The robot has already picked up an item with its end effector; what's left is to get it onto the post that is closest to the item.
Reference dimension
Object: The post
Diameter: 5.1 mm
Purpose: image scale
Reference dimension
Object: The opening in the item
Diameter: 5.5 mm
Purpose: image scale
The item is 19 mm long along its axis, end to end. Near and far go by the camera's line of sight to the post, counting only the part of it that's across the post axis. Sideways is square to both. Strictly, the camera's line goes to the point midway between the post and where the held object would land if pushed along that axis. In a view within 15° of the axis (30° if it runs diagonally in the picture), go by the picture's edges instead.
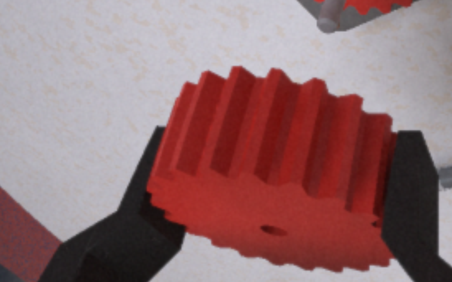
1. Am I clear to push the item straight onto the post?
No. Swing the item's rear end 3.6° nearer to the camera, pivoting on its leading end. Then push it straight on.
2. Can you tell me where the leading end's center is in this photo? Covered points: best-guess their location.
(292, 141)
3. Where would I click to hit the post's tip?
(326, 28)
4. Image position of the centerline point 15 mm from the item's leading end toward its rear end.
(277, 210)
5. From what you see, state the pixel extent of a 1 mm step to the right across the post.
4.1
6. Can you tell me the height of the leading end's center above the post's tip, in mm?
31.7 mm
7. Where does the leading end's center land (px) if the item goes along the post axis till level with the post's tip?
(326, 28)
